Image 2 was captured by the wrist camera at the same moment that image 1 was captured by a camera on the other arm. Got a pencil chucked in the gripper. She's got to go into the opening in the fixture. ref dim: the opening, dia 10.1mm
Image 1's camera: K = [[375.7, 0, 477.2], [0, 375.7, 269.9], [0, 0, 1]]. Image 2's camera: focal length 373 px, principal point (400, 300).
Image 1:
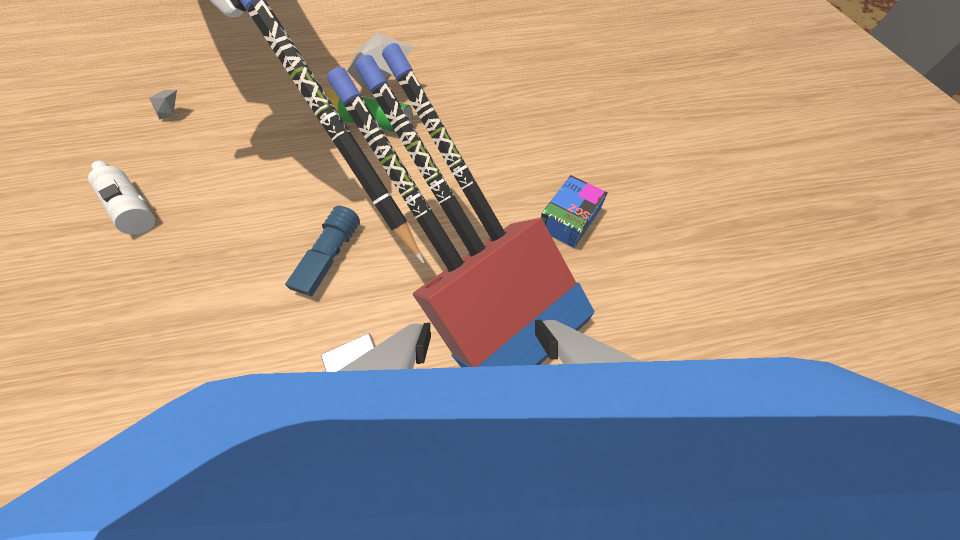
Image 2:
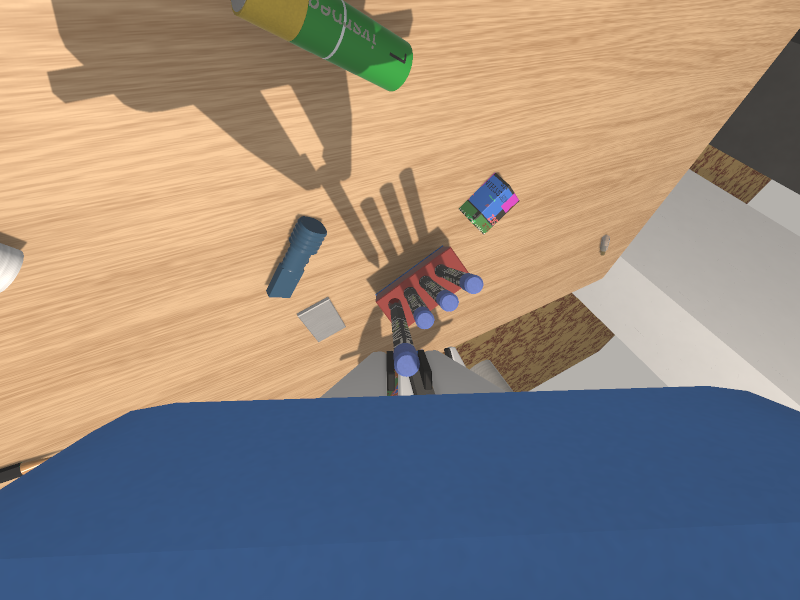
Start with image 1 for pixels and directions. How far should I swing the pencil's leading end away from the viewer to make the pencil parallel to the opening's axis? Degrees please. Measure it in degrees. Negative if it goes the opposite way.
0
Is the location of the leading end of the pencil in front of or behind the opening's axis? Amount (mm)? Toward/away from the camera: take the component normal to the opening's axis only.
2 mm behind
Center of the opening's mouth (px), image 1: (433, 282)
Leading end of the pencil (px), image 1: (423, 262)
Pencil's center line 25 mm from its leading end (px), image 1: (395, 218)
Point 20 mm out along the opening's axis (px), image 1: (411, 248)
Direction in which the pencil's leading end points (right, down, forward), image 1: [0.51, 0.83, 0.23]
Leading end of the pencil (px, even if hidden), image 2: (395, 304)
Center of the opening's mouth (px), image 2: (394, 304)
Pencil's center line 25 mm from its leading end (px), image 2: (396, 309)
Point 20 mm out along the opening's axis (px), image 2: (395, 309)
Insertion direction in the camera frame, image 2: [-0.04, -0.14, 0.99]
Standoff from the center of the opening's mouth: 11 mm
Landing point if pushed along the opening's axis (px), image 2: (395, 301)
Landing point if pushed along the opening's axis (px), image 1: (435, 280)
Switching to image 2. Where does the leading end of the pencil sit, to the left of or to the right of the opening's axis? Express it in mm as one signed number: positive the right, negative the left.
0
